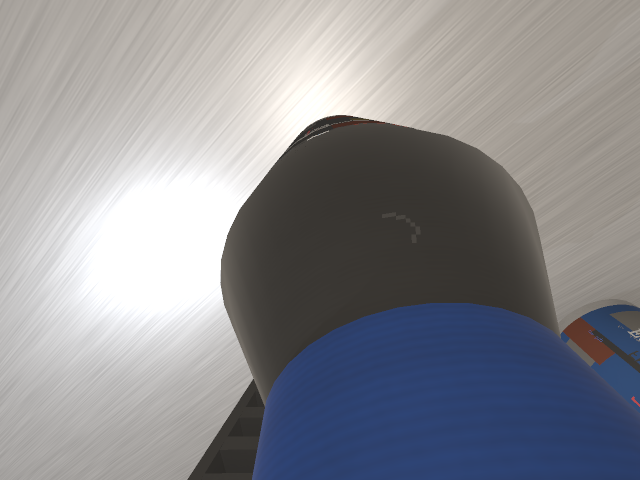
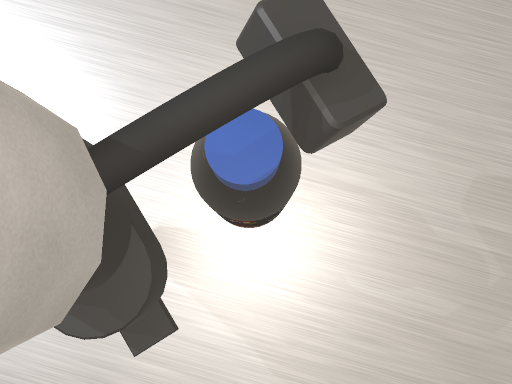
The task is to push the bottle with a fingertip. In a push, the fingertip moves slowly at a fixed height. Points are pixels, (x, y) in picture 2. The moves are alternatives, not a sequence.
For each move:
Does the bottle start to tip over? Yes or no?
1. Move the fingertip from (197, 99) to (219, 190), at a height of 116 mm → Yes
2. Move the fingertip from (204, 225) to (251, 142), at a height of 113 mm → Yes
